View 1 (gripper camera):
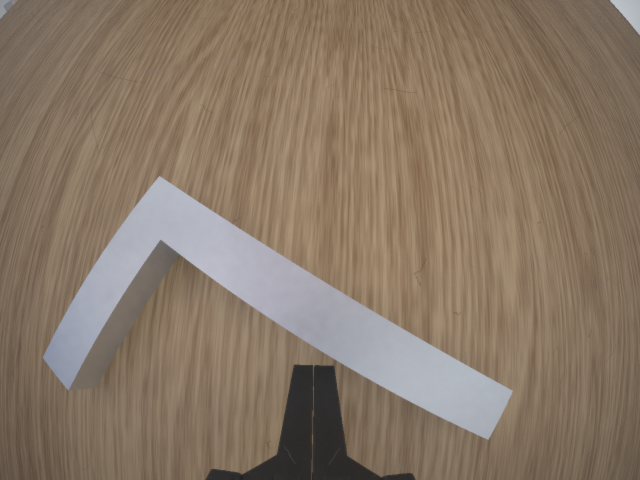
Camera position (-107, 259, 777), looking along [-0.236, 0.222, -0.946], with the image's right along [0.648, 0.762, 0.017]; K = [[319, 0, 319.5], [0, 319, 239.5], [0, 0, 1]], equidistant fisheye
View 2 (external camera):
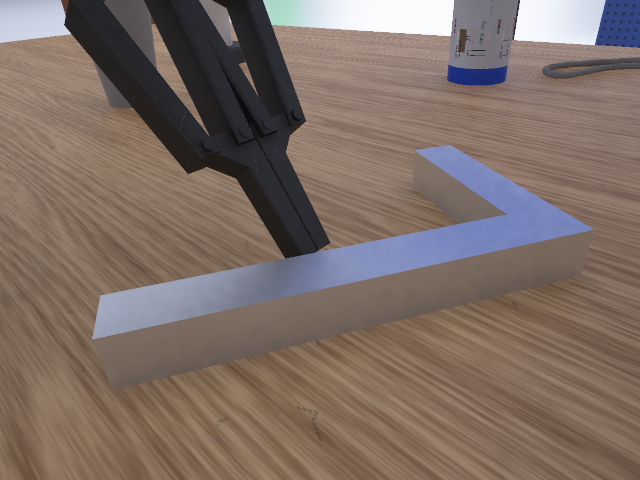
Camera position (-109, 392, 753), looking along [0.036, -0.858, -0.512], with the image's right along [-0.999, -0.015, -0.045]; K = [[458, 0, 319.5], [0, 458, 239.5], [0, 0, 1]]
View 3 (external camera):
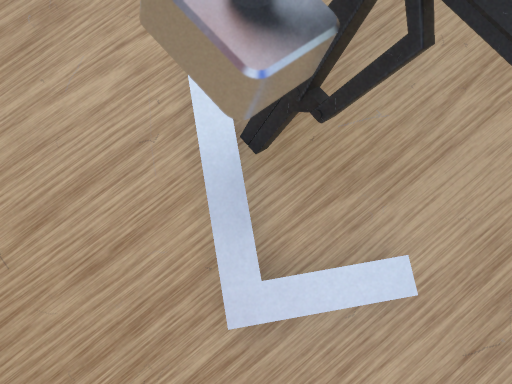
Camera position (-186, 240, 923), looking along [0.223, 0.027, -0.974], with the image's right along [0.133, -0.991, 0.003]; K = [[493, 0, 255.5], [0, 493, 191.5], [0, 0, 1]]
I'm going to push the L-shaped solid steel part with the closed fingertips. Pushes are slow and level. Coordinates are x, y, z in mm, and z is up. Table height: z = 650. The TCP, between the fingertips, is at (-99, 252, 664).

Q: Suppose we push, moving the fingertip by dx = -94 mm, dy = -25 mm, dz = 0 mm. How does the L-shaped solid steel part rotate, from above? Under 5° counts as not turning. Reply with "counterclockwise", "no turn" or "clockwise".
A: no turn
